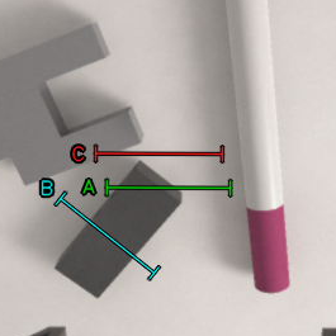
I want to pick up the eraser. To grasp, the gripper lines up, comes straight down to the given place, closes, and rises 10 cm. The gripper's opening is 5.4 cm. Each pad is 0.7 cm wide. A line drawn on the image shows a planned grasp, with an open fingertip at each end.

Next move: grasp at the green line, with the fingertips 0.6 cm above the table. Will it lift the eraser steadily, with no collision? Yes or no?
No
